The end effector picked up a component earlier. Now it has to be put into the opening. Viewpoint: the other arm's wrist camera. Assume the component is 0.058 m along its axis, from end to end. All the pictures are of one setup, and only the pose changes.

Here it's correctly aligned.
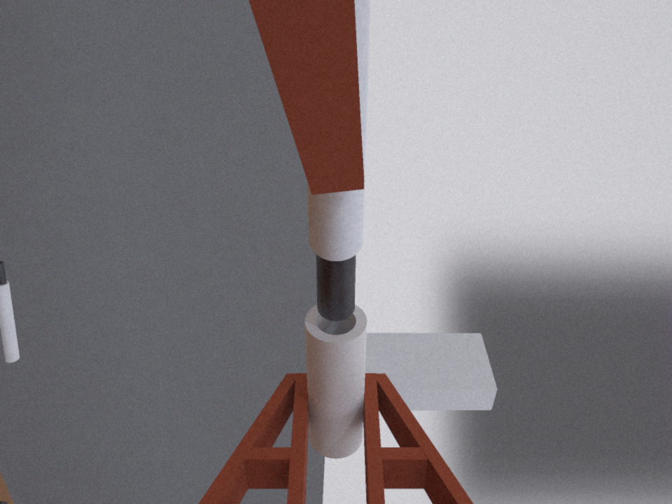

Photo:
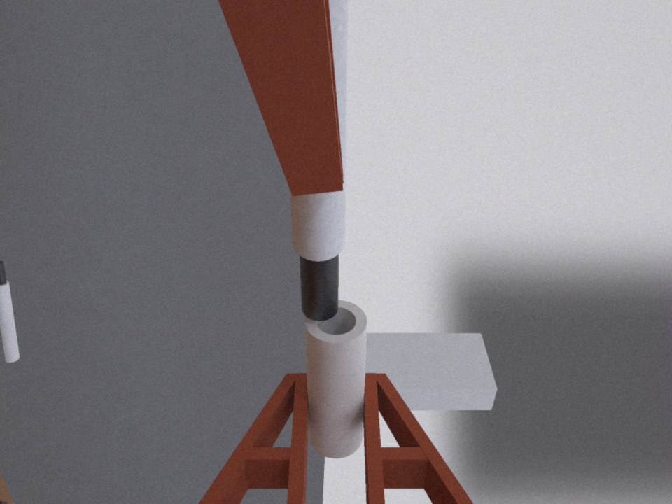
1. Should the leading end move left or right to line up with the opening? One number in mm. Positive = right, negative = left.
+2.2
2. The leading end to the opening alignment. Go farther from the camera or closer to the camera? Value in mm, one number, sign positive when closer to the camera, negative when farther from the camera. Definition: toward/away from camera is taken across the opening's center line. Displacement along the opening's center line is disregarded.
+1.4

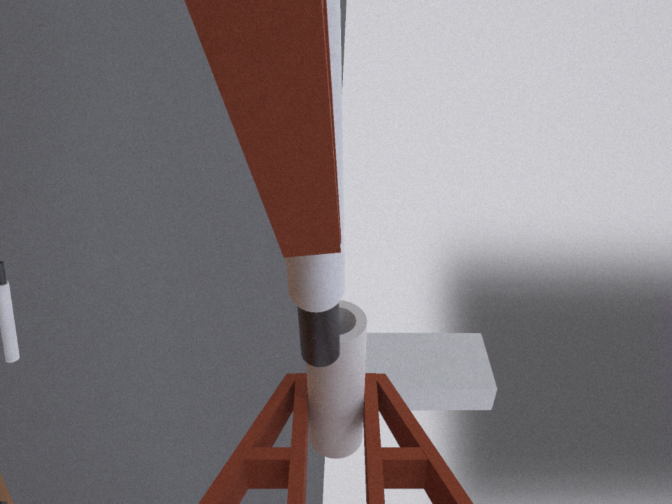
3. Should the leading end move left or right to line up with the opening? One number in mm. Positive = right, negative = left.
+2.1
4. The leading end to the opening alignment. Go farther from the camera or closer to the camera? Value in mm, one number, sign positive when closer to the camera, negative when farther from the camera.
-6.4

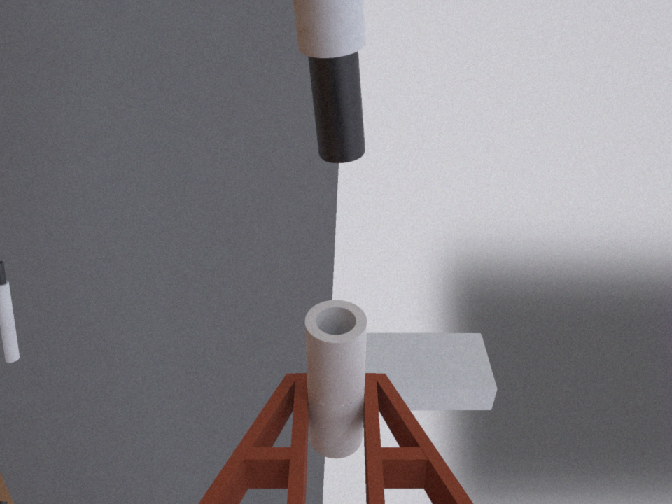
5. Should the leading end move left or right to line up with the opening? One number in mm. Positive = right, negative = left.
-0.7
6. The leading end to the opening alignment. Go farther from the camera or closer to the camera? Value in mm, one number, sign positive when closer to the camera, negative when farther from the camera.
-3.0

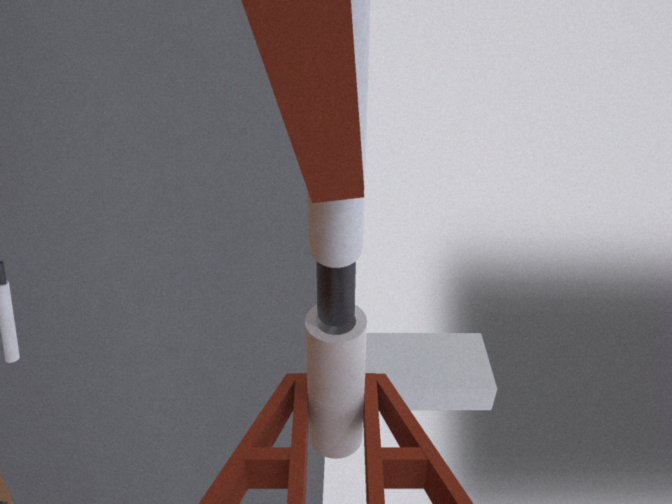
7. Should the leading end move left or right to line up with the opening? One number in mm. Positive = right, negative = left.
0.0
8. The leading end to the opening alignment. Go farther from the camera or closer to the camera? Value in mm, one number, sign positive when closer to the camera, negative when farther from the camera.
-0.1

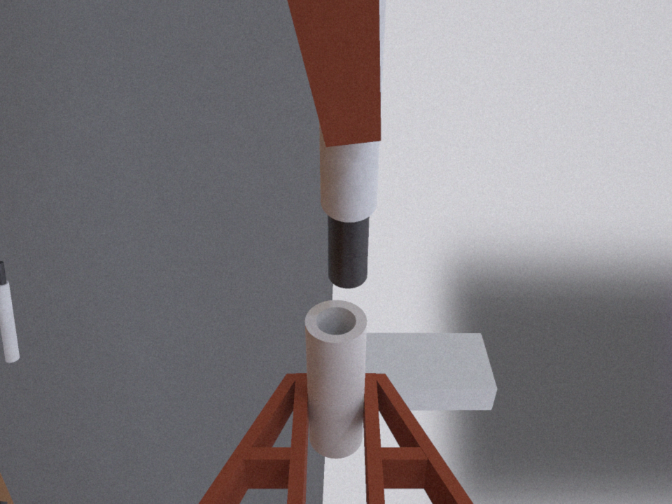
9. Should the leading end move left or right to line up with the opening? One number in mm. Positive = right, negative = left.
-1.6
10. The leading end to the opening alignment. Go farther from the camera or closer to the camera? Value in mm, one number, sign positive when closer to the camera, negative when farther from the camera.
+0.1

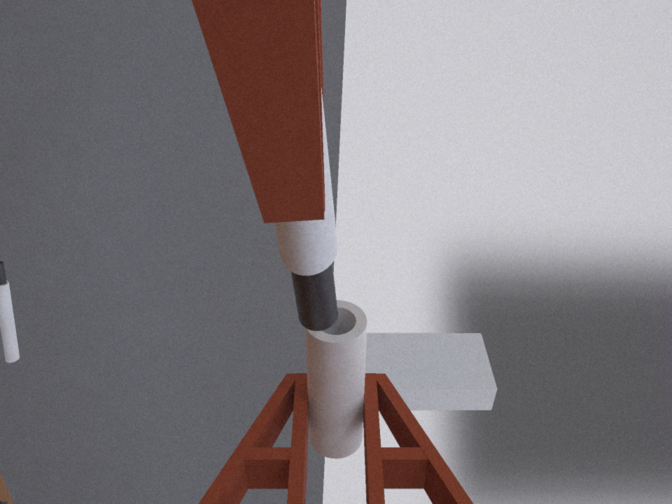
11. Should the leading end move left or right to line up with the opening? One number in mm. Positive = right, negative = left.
+2.3
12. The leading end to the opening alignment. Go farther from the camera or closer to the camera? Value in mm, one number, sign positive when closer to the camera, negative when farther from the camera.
-4.0

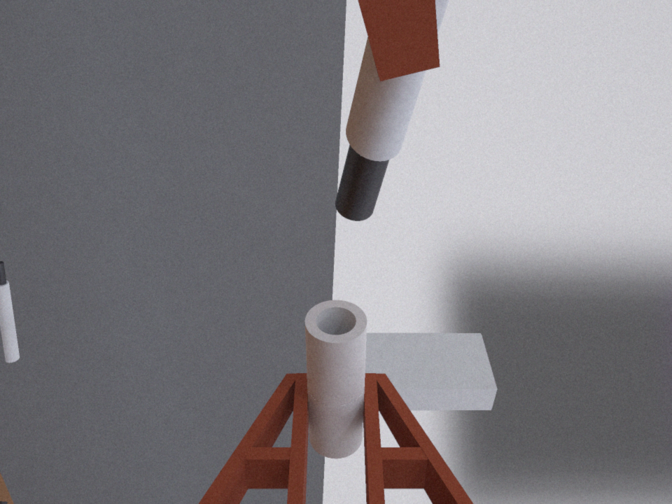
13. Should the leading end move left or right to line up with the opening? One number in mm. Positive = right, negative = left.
-2.3
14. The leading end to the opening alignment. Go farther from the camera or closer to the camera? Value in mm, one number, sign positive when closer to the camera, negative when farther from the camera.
+5.2
